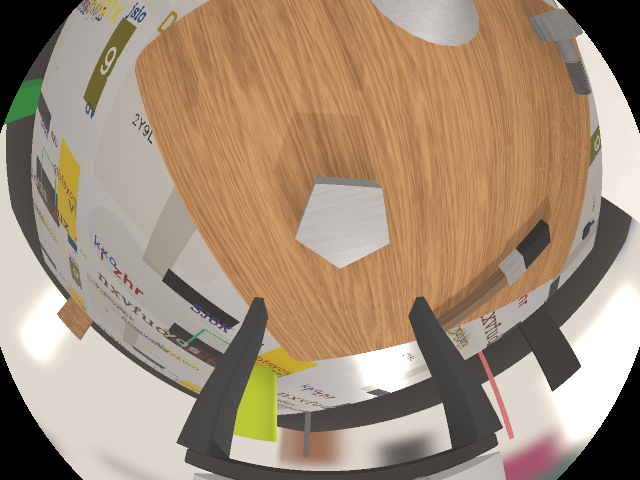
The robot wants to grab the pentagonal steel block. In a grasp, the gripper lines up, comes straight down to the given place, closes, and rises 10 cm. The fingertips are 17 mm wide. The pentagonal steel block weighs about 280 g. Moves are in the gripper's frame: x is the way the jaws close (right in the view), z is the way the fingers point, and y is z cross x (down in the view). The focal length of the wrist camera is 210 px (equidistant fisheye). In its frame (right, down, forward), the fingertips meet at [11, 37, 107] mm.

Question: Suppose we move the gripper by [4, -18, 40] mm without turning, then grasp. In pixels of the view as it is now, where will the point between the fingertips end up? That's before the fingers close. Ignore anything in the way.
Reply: [344, 242]

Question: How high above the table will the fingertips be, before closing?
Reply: 9 mm

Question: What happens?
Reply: It's held firmly, and lifts cleanly.

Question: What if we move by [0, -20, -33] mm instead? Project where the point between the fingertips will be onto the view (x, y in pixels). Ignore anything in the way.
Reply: [349, 343]

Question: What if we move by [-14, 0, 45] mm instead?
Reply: [317, 260]
